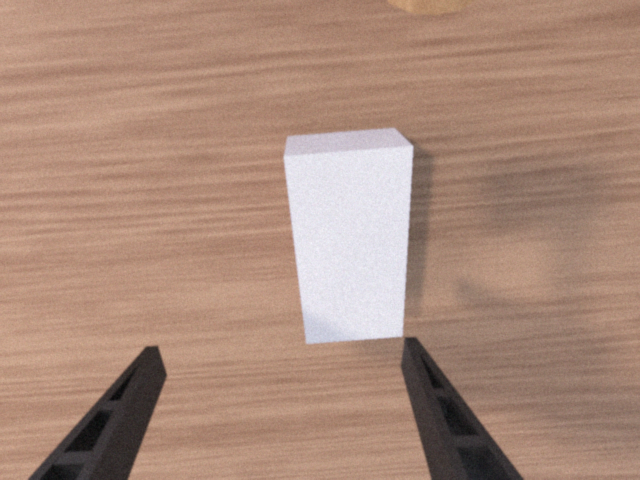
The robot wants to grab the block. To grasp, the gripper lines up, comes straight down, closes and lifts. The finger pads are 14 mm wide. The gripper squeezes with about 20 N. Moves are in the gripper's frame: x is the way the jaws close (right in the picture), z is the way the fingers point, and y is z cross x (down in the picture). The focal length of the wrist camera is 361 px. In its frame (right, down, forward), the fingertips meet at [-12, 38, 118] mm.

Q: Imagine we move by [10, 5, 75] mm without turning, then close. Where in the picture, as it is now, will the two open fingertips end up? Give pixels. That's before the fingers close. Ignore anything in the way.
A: [235, 252] and [386, 248]

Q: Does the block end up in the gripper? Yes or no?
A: No
